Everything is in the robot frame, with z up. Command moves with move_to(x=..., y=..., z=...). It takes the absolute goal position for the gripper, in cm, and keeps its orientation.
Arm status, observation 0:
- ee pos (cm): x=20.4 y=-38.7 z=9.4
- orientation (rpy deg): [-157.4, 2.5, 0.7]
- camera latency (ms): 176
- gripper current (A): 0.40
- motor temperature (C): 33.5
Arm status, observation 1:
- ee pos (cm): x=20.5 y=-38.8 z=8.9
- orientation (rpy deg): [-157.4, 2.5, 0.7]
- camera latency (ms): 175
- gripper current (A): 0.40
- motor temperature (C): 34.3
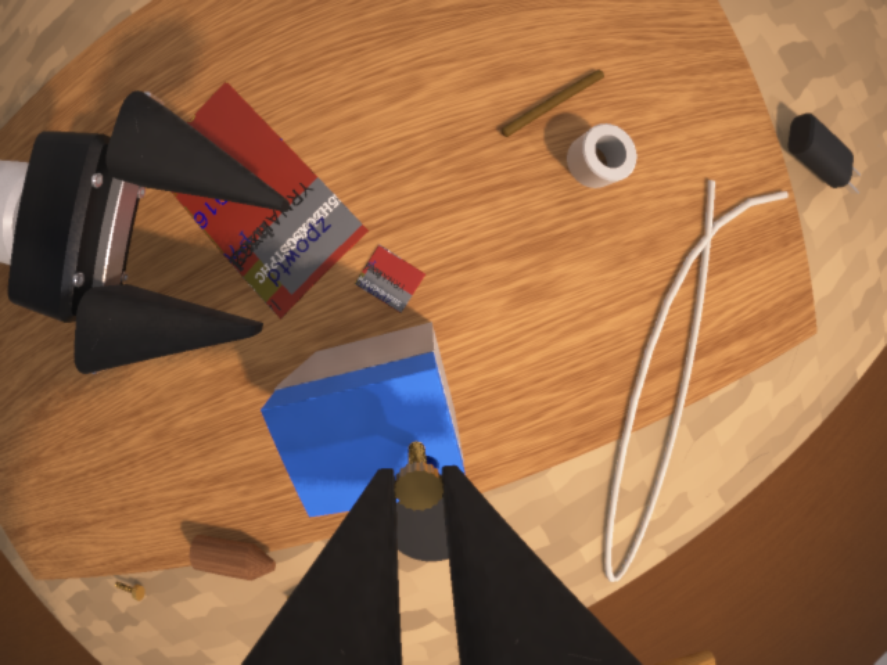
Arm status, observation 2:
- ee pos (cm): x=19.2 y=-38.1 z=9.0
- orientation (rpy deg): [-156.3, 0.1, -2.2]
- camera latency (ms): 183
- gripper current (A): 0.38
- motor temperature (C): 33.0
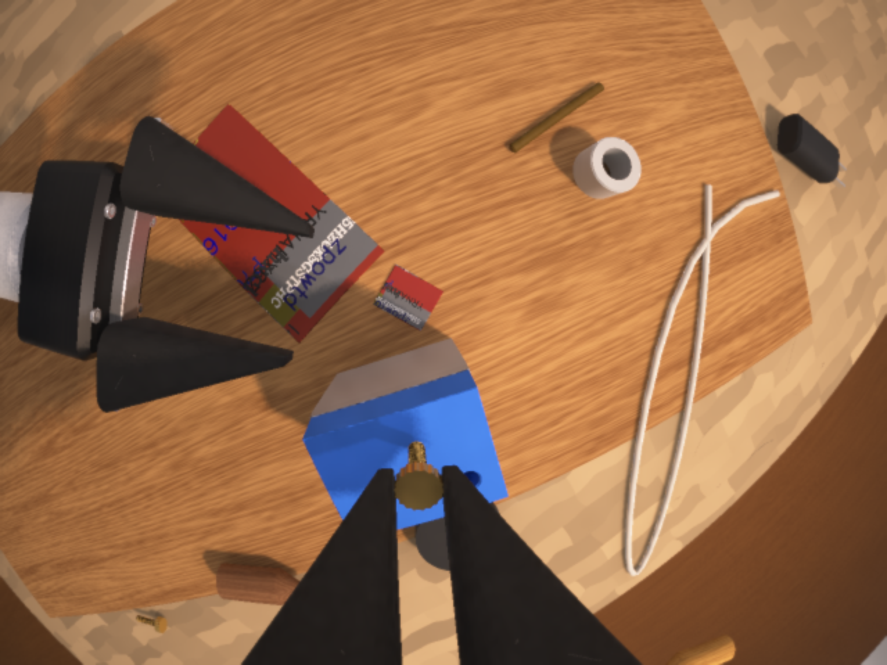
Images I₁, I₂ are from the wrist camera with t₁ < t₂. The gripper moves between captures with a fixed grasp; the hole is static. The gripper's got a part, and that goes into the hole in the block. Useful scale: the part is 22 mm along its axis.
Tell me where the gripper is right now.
x=19.2 y=-38.1 z=9.0
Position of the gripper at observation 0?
x=20.4 y=-38.7 z=9.4
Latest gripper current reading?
0.38 A
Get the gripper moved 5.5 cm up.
move_to(x=19.2, y=-38.1, z=14.5)
